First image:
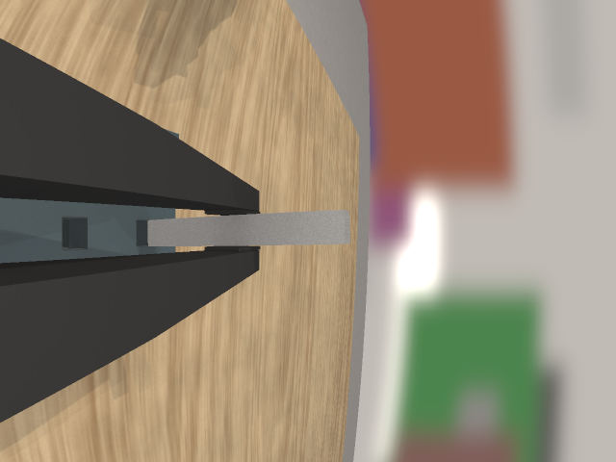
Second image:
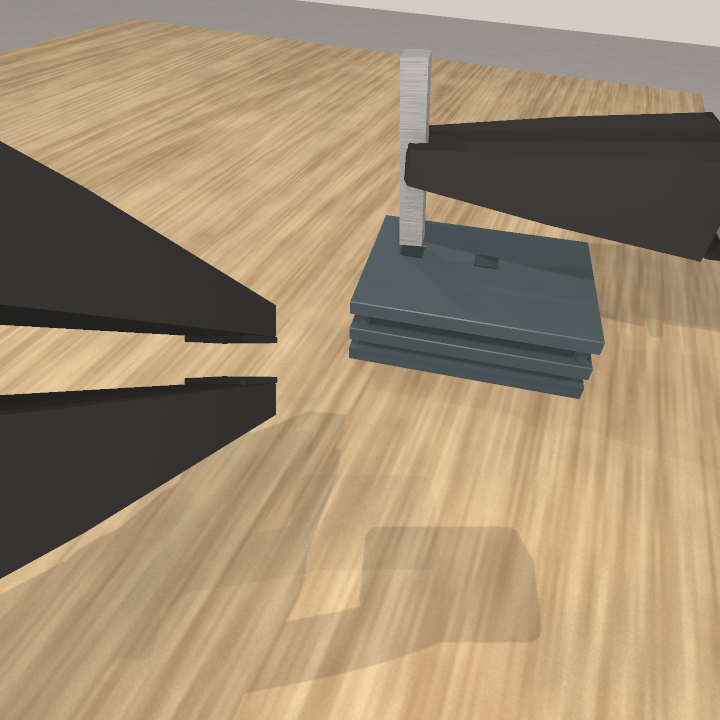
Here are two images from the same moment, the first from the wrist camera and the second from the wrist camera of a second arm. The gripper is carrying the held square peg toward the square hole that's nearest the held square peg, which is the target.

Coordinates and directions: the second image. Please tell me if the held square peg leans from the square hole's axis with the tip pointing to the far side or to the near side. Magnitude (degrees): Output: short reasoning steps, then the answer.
Tip at [412, 239]
50 mm back along its center line: [414, 139]
If it were straight, that would be at [422, 139]
The difference has a component of 0.9 px to the near side
At about 0.85 px/mm, that's 0.9 / 0.85 = 1.1 mm
Its rear end leans asin(1.1 / 50) = 1° that way, so its tip points to the far side
So: Far side, 1 degree
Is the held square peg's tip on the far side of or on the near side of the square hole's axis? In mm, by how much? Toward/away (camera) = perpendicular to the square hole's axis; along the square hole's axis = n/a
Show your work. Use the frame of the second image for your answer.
The second image: tip at [412, 239], square hole at [412, 250]
The first image: tip at [156, 233], square hole at [146, 233]
Let g be the gap along the axis, d the offset away from the second image's camera, and s the offset to the right in the second image
s ≈ -0.7 mm
In the second image it looks 5.3 mm out along the axis: 0.86 g + 0.51 d = 5.3
In the first image it looks 0.0 mm across the axis (down is positive): 0.99 d + 0.11 s = 0.0
Solving: g = 6.1 mm, d = 0.1 mm
So: Far side, 0.1 mm
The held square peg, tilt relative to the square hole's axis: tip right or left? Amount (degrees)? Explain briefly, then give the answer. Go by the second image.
Tip at [412, 239]
50 mm back along its center line: [414, 139]
If it were straight, that would be at [422, 139]
The difference has a component of 8.4 px left
At about 2.27 px/mm, that's 8.4 / 2.27 = 3.7 mm
Its rear end leans asin(3.7 / 50) = 4° that way, so its tip points right
So: Right, 4 degrees
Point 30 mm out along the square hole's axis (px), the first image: [195, 233]
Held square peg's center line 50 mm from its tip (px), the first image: [256, 229]
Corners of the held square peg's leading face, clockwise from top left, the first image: [147, 220], [163, 220], [164, 245], [148, 246]
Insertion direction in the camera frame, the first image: [-0.94, 0.00, 0.33]
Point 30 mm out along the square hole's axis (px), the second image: [418, 195]
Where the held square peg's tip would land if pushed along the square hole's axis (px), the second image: [411, 250]
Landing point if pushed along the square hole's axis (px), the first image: [147, 233]
